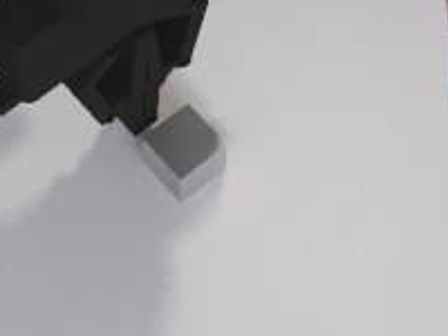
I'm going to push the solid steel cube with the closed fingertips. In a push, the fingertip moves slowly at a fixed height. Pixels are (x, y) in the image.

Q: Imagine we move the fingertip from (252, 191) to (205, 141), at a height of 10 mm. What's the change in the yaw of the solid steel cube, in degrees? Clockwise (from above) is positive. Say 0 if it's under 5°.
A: -45
